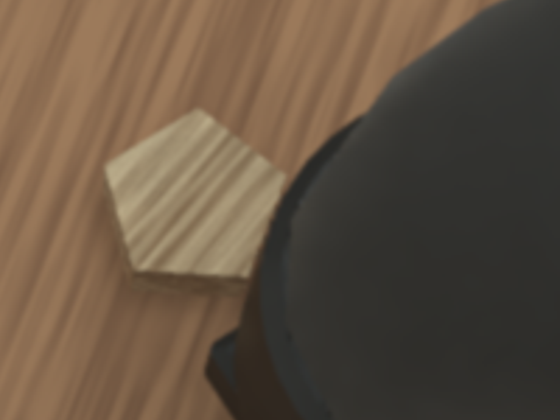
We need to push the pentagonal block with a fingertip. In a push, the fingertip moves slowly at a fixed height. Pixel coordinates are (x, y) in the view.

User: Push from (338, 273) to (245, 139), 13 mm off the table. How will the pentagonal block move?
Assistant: It slides, and turns counterclockwise by about 40° (seen from above).
